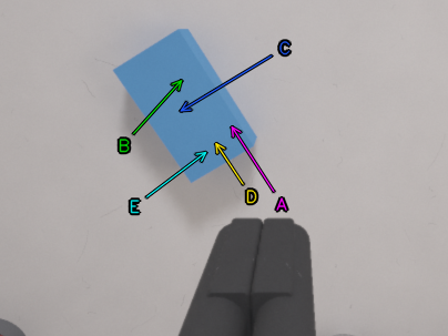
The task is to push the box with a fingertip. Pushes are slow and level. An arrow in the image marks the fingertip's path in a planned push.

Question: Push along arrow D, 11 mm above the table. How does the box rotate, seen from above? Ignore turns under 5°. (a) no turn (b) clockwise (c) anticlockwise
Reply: a
